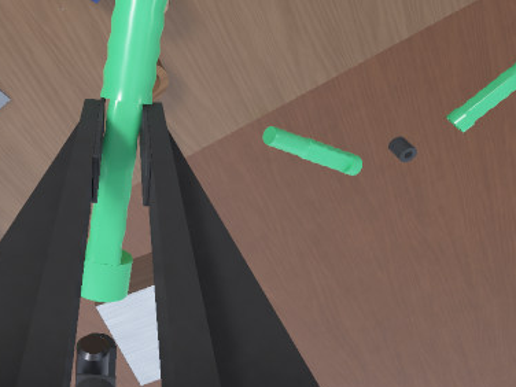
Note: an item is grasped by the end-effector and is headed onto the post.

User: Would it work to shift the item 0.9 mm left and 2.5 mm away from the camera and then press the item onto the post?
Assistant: No. Tilt the item's rear end 6° left and 18° towards the camera, pivoting on its leading end. Then make that move, and slide it straight on.
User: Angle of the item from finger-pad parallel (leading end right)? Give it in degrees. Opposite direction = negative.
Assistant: -6
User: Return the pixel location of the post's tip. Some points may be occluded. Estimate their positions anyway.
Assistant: [92, 344]
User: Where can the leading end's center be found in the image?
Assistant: [98, 289]
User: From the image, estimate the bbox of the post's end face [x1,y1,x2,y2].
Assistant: [80, 334, 105, 354]
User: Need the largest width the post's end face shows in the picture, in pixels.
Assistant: 25
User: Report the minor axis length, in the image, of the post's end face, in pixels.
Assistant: 20
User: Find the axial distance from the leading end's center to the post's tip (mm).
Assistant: 23.2
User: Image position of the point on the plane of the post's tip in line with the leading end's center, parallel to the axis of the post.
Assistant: [95, 350]
